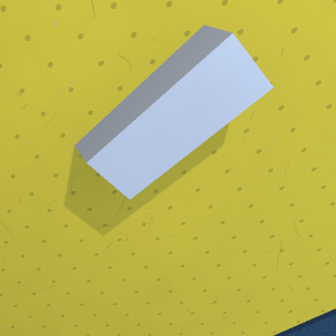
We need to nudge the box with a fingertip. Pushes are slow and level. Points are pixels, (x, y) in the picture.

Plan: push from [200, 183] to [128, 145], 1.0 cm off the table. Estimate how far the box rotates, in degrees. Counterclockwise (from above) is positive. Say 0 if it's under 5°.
-36
